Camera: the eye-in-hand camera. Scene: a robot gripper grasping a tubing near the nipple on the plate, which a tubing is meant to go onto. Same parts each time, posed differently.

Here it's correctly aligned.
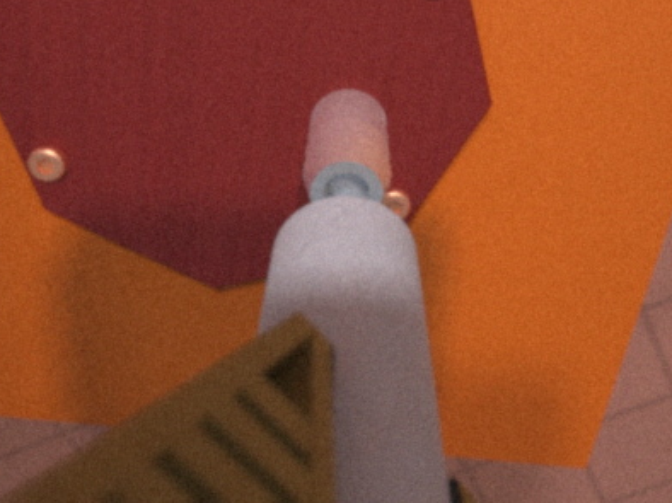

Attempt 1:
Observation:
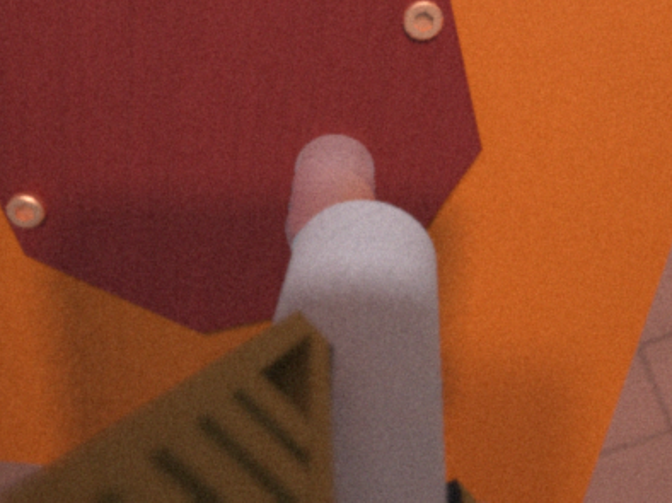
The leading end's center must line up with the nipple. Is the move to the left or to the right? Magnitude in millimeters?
5 mm left
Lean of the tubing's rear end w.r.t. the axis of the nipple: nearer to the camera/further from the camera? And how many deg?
1 degree nearer
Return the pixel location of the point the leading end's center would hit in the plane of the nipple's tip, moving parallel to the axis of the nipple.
(363, 218)
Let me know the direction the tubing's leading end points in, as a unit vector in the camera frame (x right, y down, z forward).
[0.04, -0.35, 0.94]

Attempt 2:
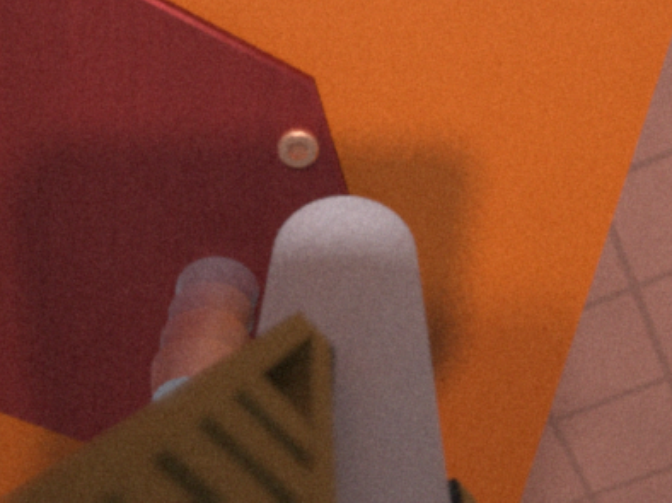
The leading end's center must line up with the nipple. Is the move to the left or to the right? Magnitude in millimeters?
18 mm left
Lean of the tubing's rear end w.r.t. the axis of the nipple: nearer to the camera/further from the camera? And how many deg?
2 degrees nearer
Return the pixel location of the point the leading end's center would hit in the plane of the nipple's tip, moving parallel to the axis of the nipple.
(344, 255)
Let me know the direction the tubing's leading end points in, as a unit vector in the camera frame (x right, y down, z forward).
[-0.03, -0.37, 0.93]

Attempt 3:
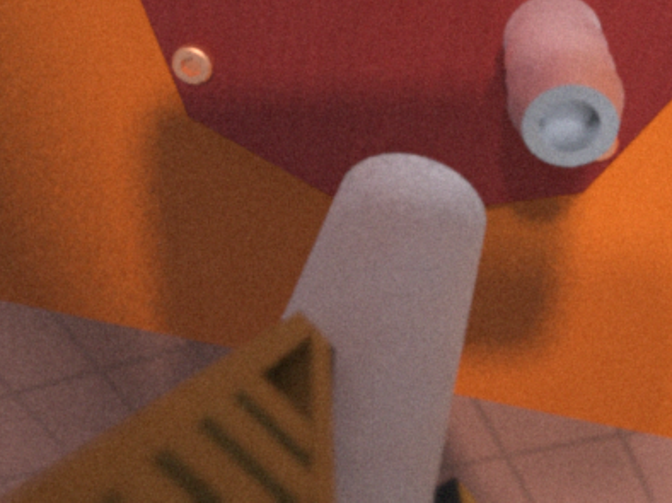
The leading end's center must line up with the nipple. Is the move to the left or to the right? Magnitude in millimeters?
18 mm right
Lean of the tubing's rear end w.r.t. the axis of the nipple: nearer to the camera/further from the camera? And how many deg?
8 degrees further
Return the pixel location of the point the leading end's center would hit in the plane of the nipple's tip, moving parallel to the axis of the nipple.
(412, 200)
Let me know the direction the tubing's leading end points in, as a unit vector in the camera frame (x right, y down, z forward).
[0.25, -0.58, 0.78]

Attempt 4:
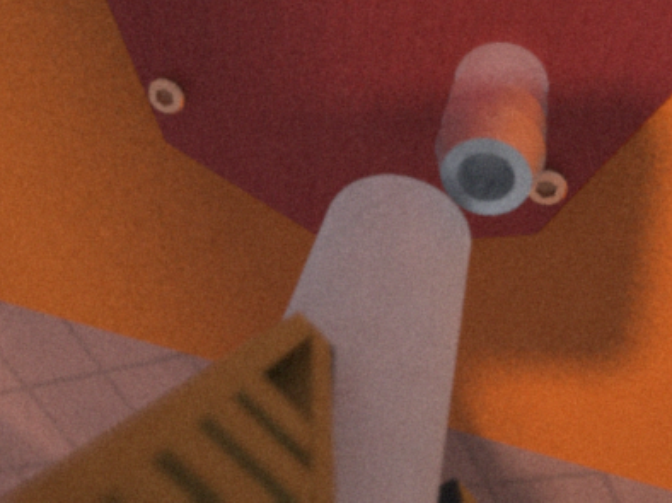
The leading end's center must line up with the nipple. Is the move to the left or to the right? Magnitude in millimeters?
9 mm right
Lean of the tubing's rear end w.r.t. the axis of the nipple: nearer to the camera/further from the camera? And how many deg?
2 degrees further
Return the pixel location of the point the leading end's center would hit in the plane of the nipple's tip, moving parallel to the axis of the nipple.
(399, 226)
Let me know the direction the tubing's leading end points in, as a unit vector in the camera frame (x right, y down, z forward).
[0.19, -0.48, 0.86]

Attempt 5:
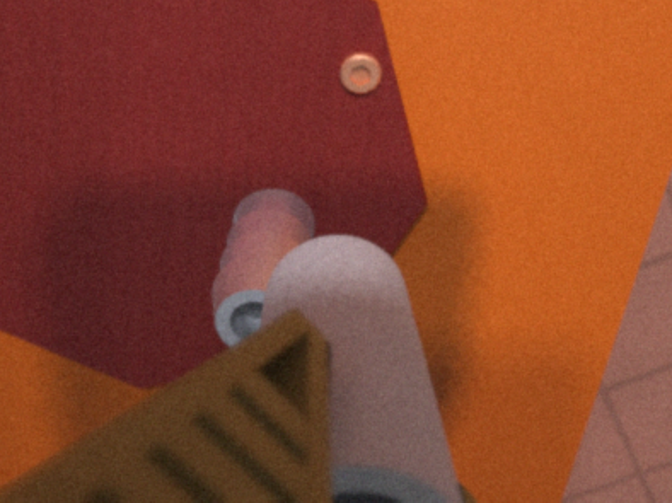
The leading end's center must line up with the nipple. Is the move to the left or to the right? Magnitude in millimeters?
10 mm left
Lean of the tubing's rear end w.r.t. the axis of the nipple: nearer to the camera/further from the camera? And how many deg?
11 degrees nearer
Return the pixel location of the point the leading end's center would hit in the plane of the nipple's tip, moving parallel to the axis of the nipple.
(336, 281)
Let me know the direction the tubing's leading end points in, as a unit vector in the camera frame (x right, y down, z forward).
[-0.09, -0.19, 0.98]

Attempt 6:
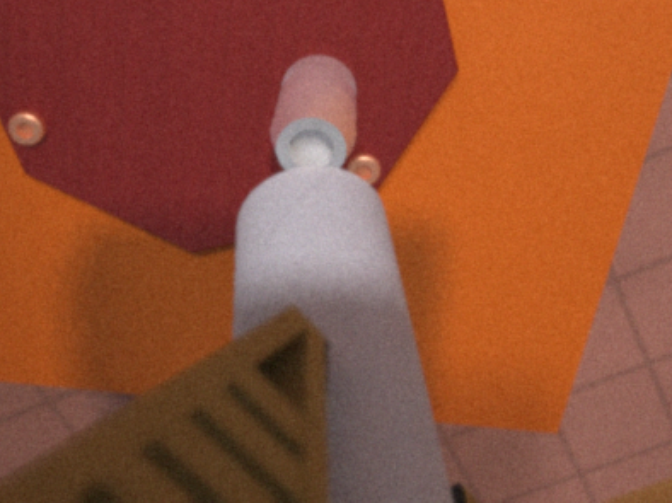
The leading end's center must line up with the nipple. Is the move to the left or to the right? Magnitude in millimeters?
1 mm left
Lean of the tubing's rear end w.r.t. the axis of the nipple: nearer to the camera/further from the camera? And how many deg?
8 degrees further
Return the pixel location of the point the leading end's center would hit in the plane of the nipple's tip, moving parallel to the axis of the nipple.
(320, 143)
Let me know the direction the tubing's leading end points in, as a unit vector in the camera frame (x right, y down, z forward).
[-0.15, -0.50, 0.85]

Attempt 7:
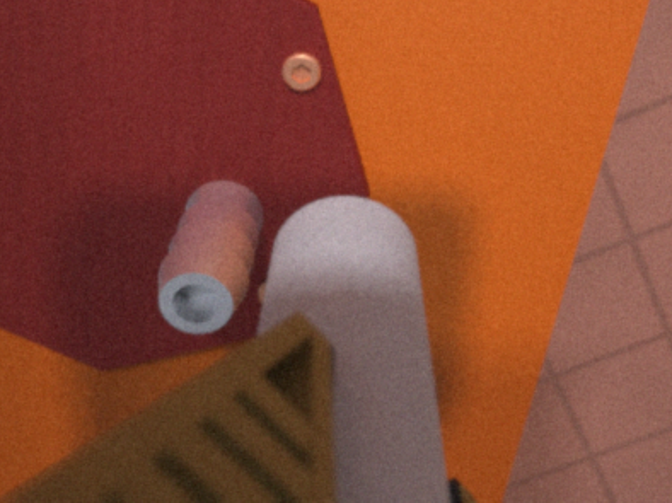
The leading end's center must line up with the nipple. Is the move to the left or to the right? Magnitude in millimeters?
19 mm left
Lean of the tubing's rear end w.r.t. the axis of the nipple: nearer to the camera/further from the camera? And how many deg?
0 degrees
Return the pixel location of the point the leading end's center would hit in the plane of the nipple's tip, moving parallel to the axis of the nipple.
(346, 214)
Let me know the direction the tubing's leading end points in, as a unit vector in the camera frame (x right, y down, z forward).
[-0.03, -0.37, 0.93]
